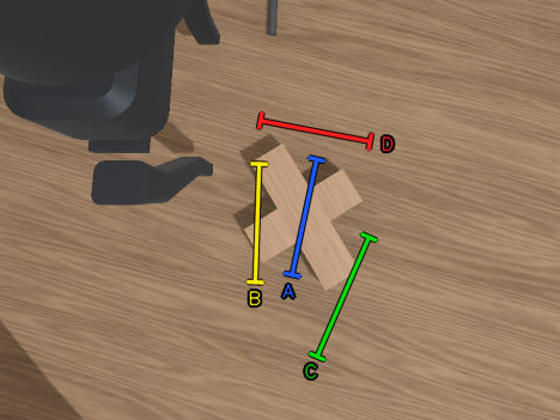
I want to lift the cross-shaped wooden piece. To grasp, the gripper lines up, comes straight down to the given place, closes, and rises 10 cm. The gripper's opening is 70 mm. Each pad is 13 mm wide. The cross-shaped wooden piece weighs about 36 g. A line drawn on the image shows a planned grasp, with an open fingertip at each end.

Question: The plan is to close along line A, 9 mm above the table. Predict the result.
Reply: It's held firmly, and lifts cleanly.
